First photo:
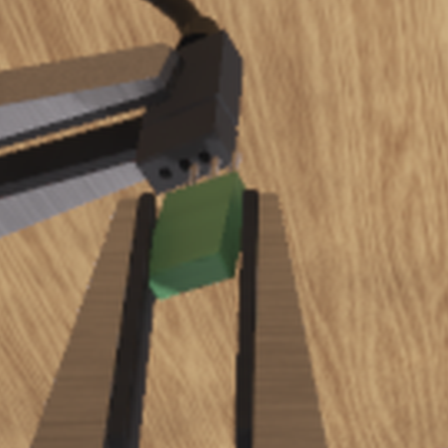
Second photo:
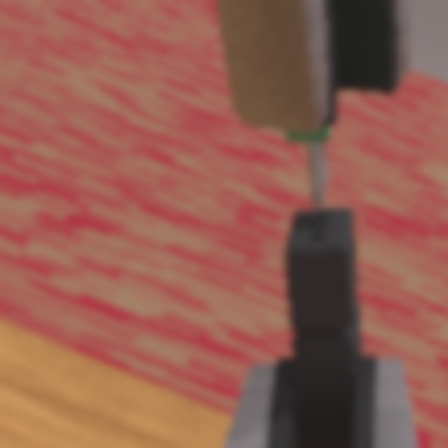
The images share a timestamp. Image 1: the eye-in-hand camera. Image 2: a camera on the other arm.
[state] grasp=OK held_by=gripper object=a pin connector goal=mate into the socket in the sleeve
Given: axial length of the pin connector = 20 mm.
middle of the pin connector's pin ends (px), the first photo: [215, 160]
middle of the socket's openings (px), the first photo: [184, 165]
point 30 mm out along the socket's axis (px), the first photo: [160, 348]
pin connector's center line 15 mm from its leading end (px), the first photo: [195, 245]
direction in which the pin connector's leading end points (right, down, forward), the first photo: [0.07, -0.59, 0.81]
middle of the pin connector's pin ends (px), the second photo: [320, 192]
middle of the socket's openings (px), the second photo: [319, 226]
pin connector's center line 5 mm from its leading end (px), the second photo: [314, 136]
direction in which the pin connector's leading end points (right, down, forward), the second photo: [0.06, 0.89, 0.45]
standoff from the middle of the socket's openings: 1.6 mm
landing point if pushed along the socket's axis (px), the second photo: [322, 210]
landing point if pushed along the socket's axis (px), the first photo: [216, 152]
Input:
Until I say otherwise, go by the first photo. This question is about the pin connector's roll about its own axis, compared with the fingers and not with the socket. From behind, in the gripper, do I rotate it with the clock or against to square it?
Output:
with
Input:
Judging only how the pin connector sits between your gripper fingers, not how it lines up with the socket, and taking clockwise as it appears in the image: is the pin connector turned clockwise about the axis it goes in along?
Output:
No
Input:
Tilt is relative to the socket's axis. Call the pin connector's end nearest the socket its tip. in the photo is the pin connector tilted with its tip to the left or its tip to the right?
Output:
right
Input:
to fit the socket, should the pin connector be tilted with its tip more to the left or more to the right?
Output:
left
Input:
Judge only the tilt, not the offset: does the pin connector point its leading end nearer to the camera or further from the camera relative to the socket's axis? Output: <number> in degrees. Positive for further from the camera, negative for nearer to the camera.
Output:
-1
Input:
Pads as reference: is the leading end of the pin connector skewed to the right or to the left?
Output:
right
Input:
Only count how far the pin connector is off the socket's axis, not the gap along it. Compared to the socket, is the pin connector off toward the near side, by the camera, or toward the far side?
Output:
Toward the near side, 2.4 mm.
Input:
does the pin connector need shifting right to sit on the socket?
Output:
no
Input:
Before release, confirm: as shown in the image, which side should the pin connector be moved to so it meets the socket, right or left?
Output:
Left
